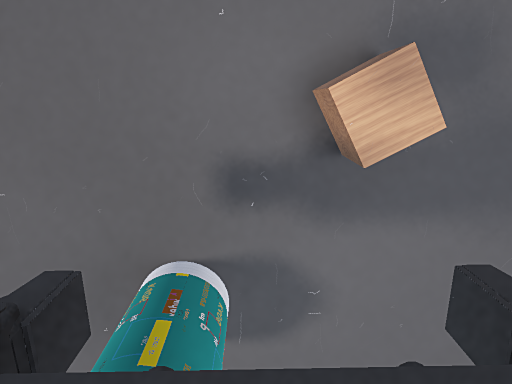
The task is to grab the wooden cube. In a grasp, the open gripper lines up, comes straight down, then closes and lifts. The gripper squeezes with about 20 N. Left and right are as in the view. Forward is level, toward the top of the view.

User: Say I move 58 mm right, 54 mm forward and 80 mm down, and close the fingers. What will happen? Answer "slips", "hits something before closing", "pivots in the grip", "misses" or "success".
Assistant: success

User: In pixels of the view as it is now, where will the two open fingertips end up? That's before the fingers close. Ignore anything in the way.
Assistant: (274, 102) and (491, 100)
